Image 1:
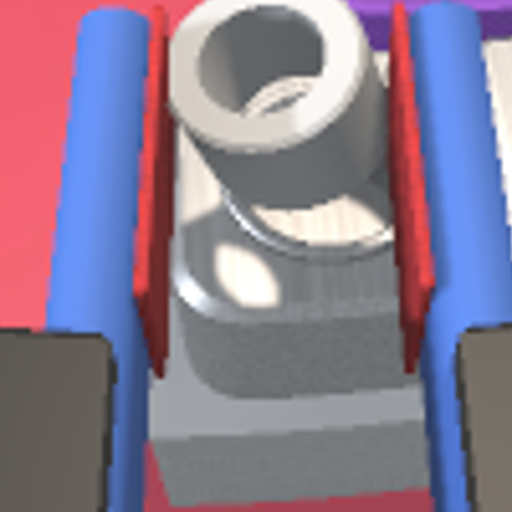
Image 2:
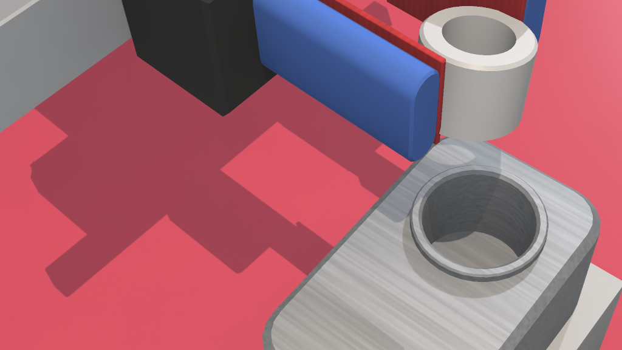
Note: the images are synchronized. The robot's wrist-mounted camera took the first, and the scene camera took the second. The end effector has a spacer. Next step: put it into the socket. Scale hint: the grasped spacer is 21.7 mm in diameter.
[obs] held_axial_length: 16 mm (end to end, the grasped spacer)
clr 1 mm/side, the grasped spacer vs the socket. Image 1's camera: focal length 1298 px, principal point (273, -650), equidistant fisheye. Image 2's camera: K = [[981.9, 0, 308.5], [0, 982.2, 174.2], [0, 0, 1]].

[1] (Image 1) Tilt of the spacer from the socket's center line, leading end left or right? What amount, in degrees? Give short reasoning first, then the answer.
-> Leading end at (296, 126)
10 mm back along its center line: (275, 86)
If it were straight, that would be at (296, 79)
The difference has a component of 21.0 px left
At about 9.46 px/mm, that's 21.0 / 9.46 = 2.2 mm
Its tail end leans asin(2.2 / 10) = 13° that way, so its leading end points right
Answer: 13° right
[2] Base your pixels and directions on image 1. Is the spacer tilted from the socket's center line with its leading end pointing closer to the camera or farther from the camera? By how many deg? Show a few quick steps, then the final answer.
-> Leading end at (296, 126)
10 mm back along its center line: (275, 86)
If it were straight, that would be at (296, 79)
The difference has a component of 6.1 px closer to the camera
At about 7.46 px/mm, that's 6.1 / 7.46 = 0.8 mm
Its tail end leans asin(0.8 / 10) = 5° that way, so its leading end points farther from the camera
Answer: 5° farther
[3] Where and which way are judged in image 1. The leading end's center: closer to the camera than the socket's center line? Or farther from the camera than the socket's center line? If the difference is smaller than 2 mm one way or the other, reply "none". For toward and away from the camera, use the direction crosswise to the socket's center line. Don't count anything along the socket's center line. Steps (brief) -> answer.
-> Image 1: leading end at (296, 126), socket at (328, 165)
Image 2: leading end at (465, 106), socket at (479, 217)
Let g be the gap along the axis, d the offset away from image 1's camera, and s the offset to the right in image 1
s ≈ -3.9 mm
In image 1 it looks 4.4 mm out along the axis: 0.5 g + 0.86 d + 0.02 s = 4.4
In image 2 it looks 21.0 mm out along the axis: 0.58 g - 0.45 d - 0.68 s = 21.0
Solving: g = 24.6 mm, d = -9.1 mm
Answer: closer
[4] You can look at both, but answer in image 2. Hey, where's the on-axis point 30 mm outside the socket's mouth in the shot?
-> (492, 124)
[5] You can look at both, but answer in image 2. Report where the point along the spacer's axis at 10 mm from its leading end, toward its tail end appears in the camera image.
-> (473, 63)
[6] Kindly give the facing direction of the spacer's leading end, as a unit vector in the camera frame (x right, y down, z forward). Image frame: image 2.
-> [-0.05, 0.76, 0.64]
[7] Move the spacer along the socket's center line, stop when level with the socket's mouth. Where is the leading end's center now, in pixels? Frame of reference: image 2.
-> (457, 182)
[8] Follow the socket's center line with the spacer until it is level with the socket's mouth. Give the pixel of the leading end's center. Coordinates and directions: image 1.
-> (296, 223)
